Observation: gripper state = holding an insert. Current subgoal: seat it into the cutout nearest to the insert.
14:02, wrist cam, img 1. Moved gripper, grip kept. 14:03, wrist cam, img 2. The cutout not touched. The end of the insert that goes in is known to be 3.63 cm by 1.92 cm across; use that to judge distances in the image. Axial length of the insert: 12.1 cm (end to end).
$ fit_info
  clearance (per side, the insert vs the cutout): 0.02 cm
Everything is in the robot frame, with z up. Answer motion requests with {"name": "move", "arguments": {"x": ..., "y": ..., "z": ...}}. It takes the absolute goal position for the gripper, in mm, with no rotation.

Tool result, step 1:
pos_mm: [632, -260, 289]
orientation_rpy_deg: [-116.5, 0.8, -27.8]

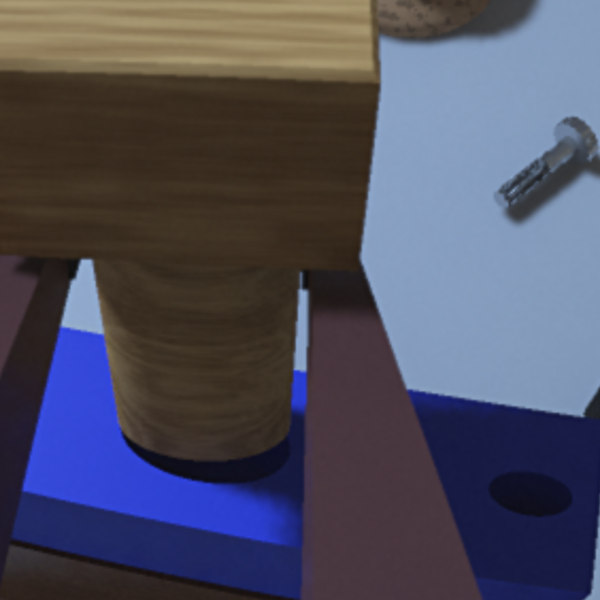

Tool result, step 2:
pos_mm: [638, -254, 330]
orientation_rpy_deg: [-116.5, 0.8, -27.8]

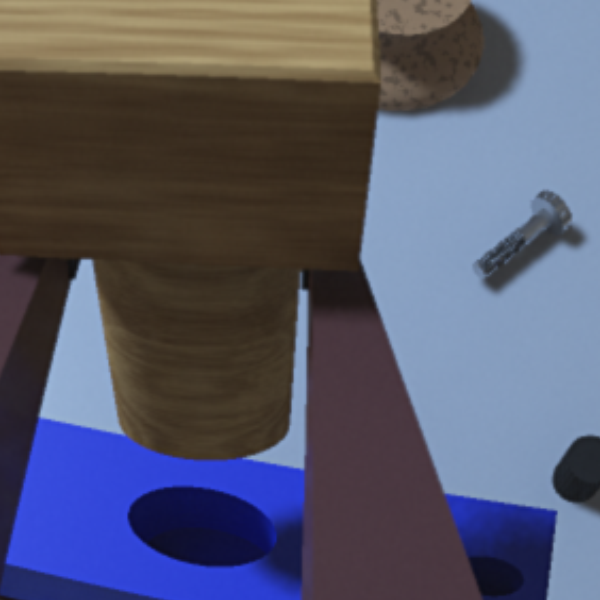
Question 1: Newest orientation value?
[-116.5, 0.8, -27.8]
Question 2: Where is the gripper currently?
[638, -254, 330]
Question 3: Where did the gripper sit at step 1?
[632, -260, 289]
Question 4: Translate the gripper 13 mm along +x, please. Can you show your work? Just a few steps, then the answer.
Now at [638, -254, 330]
Move by [13, 0, 0]
x: 638 + 13 = 651
y: -254 + 0 = -254
z: 330 + 0 = 330
So: {"name": "move", "arguments": {"x": 651, "y": -254, "z": 330}}
